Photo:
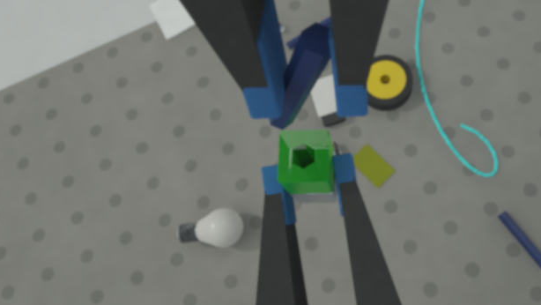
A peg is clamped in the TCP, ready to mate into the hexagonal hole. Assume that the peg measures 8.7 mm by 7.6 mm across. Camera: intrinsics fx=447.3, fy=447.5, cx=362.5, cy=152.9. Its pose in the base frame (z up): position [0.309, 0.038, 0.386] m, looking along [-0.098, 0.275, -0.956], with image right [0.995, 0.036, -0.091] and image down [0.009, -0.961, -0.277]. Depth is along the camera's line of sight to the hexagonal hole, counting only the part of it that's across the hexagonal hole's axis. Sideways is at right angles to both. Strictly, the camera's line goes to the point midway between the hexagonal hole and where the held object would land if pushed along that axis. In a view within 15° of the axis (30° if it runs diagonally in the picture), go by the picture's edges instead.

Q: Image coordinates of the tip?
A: [280, 117]
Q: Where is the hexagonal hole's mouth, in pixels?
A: [303, 155]
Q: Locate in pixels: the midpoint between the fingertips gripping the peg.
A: [311, 90]
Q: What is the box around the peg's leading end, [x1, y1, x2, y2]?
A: [268, 106, 292, 129]
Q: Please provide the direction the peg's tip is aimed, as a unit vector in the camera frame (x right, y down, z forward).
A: [-0.33, 0.26, 0.91]
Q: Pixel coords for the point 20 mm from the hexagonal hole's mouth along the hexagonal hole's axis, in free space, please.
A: [294, 139]
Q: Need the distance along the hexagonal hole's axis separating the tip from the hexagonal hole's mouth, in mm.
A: 25.0
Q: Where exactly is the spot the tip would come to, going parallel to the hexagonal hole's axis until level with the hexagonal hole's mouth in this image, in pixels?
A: [293, 140]
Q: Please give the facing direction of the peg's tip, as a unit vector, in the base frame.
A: [-0.42, -0.01, -0.91]
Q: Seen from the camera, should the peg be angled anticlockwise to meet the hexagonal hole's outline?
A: No
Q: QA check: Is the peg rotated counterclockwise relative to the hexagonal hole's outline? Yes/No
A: Yes
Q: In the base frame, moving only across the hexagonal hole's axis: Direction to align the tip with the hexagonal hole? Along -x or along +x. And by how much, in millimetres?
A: 4.4 mm +x
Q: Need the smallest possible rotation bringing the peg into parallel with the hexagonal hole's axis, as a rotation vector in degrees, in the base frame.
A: [1, -21, 0]
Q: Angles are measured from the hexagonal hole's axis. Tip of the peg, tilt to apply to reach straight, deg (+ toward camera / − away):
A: 11°
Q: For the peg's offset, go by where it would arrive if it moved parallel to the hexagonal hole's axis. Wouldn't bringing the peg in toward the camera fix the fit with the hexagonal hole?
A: Yes
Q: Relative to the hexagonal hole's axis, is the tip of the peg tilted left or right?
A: left
